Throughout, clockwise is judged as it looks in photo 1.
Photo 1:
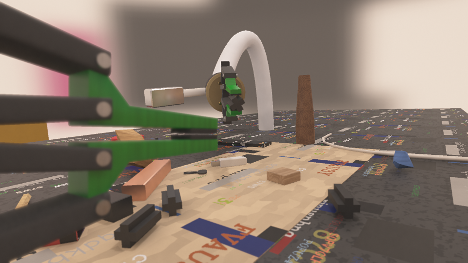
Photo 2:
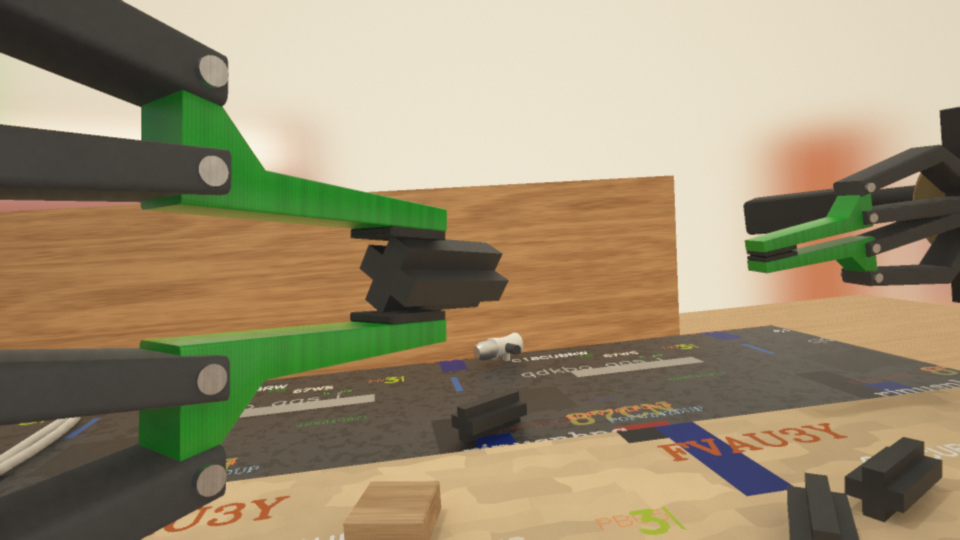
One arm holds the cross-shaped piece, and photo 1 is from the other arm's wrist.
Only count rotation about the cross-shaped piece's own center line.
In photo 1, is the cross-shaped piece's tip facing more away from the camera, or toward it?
Toward
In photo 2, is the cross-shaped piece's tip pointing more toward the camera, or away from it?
Away
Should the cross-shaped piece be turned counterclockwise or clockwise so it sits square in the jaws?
Clockwise
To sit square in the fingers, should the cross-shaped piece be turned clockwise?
Yes
